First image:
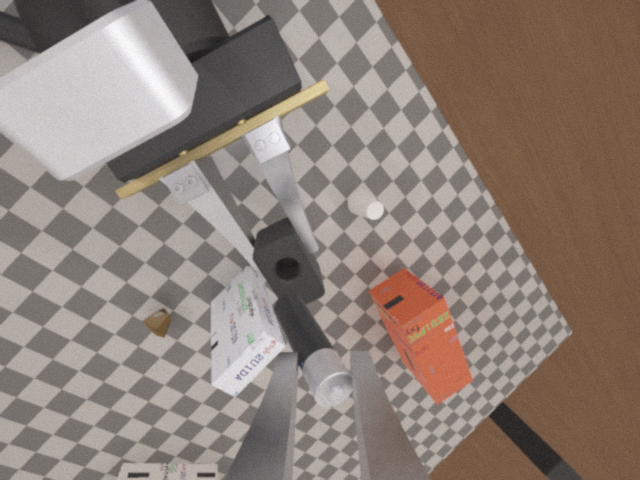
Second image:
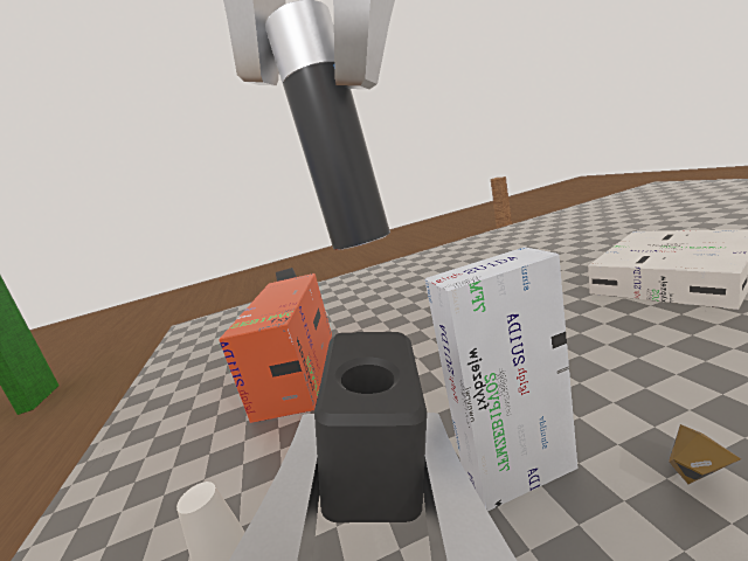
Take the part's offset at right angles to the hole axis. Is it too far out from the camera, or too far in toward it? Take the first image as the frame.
Too far in toward the camera, 2 mm.
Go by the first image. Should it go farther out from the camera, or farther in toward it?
Farther out from the camera, 2 mm.
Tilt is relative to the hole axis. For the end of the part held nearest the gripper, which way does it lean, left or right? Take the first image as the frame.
right
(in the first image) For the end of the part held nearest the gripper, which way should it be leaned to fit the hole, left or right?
left
